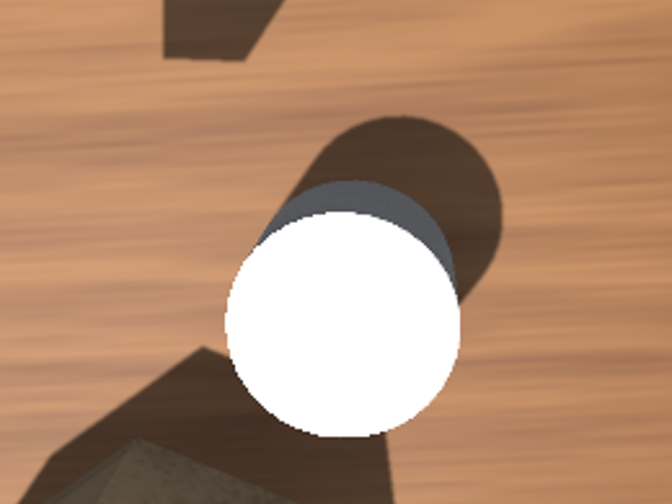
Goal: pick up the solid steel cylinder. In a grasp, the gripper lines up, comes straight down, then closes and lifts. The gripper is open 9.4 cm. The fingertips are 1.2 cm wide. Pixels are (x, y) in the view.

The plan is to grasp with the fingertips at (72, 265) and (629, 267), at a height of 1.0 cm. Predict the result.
It's held firmly, and lifts cleanly.
